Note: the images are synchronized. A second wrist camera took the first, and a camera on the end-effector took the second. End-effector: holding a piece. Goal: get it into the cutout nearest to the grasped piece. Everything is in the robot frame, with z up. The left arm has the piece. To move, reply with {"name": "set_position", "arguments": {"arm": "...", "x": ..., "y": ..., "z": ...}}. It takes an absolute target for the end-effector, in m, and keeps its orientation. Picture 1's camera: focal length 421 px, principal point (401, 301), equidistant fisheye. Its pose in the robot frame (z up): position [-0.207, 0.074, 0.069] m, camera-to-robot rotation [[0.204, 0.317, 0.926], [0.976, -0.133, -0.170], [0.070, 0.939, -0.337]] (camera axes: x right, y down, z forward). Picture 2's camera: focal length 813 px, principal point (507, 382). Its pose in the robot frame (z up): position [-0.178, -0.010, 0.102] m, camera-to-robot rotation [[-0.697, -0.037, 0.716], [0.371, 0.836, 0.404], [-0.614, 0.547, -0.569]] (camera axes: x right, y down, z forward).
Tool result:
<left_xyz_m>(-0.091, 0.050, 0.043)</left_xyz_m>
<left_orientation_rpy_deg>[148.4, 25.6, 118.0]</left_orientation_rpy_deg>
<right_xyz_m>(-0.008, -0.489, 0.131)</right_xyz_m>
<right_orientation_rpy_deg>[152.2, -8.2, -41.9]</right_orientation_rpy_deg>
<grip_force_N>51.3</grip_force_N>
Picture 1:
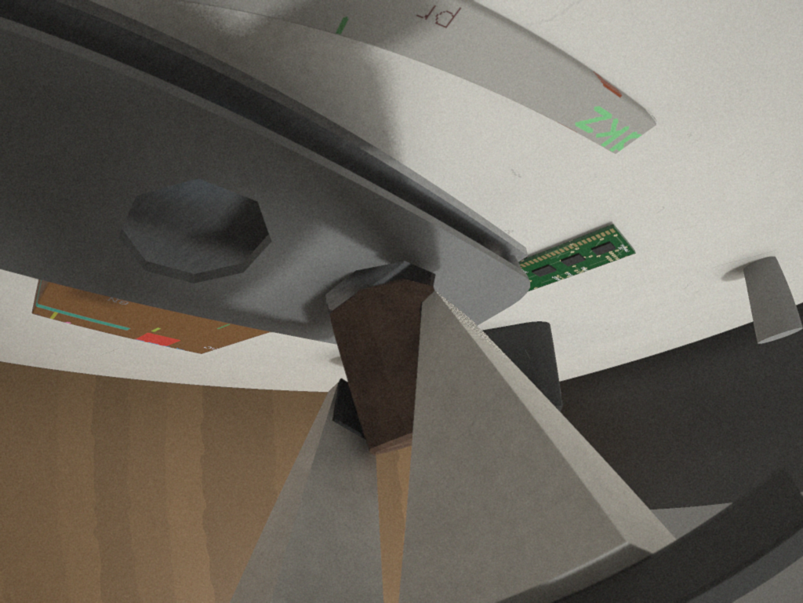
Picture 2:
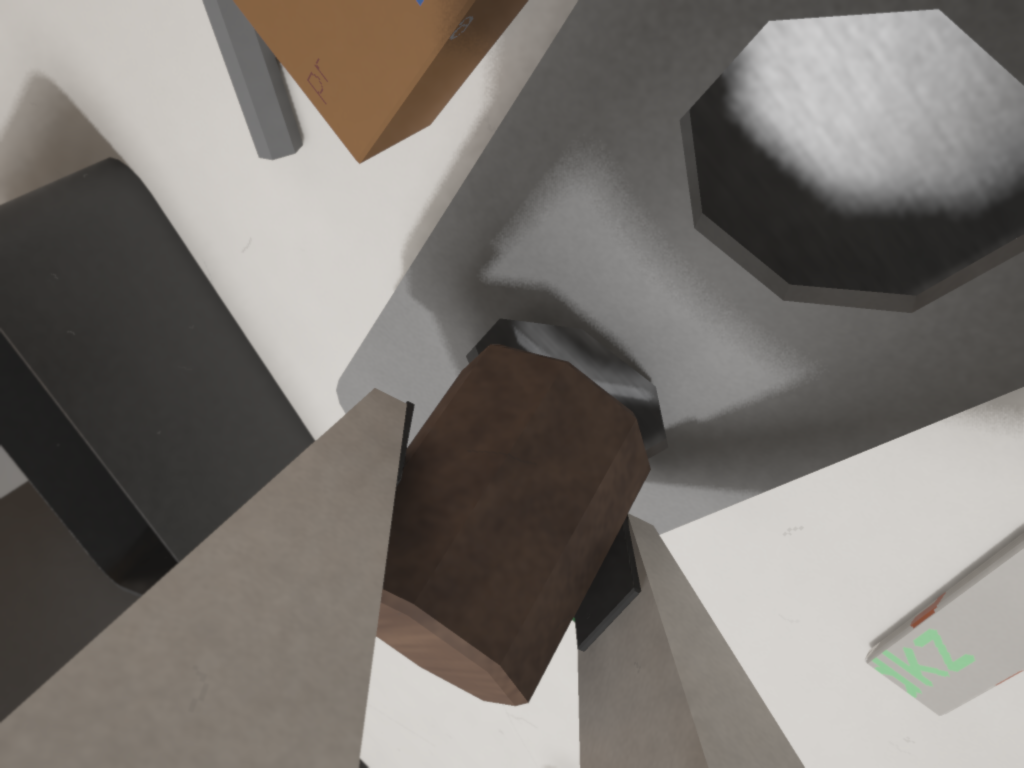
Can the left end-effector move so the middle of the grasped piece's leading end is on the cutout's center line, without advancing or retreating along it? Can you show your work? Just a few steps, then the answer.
Now at (-0.091, 0.050, 0.043)
Move by (0.001, 0.001, 0.000)
x: -0.091 + 0.001 = -0.090
y: 0.050 + 0.001 = 0.051
z: 0.043 + 0.000 = 0.043
Answer: {"name": "set_position", "arguments": {"arm": "left", "x": -0.090, "y": 0.051, "z": 0.043}}
